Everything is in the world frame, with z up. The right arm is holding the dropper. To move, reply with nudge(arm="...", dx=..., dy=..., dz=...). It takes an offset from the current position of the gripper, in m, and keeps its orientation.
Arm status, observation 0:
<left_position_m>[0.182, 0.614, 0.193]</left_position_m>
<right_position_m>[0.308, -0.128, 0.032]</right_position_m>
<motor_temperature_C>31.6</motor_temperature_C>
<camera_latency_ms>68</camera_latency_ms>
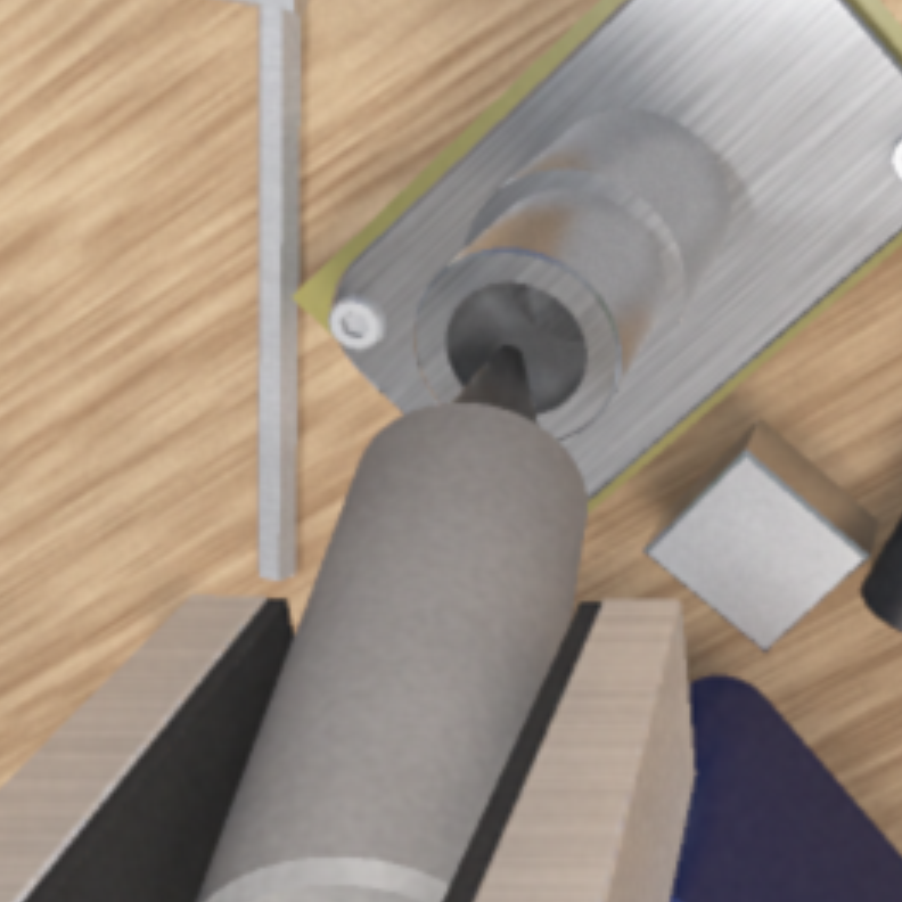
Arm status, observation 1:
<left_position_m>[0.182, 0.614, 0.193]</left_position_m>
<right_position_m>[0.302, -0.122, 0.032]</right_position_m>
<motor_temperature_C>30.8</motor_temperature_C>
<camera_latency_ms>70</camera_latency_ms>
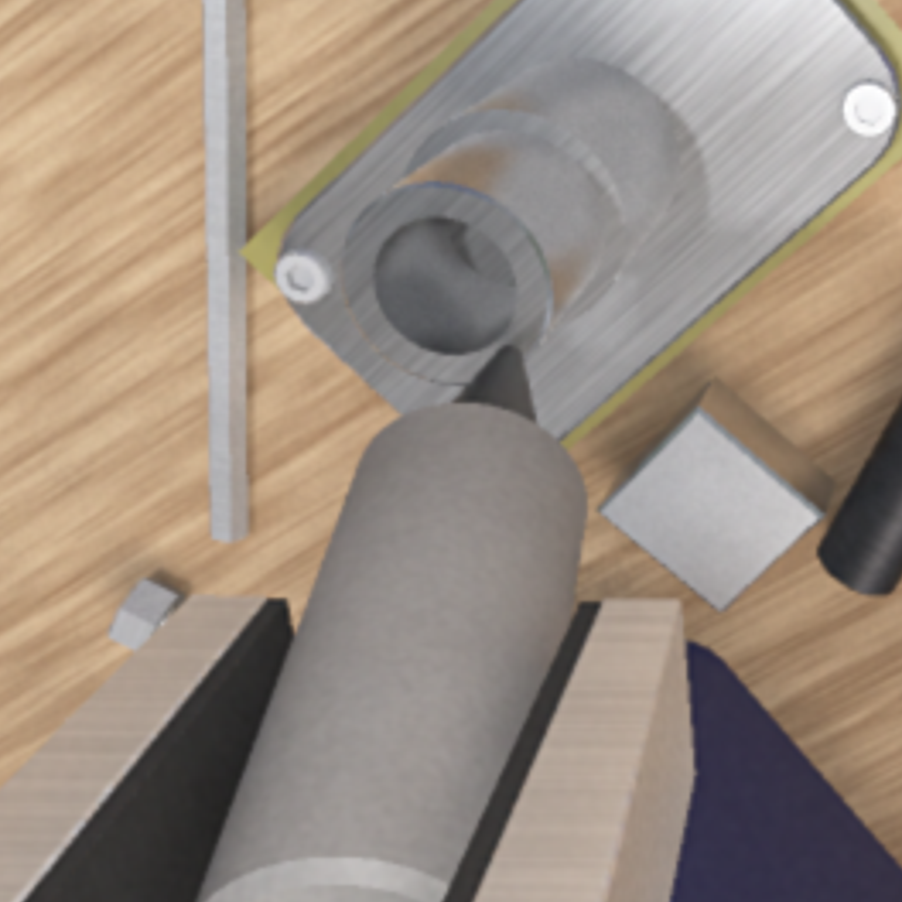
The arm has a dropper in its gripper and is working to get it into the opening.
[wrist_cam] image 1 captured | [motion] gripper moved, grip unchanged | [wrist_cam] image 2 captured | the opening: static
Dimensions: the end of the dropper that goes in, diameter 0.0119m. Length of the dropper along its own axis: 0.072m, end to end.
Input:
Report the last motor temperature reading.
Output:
30.8 C
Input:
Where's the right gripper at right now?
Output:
[0.302, -0.122, 0.032]
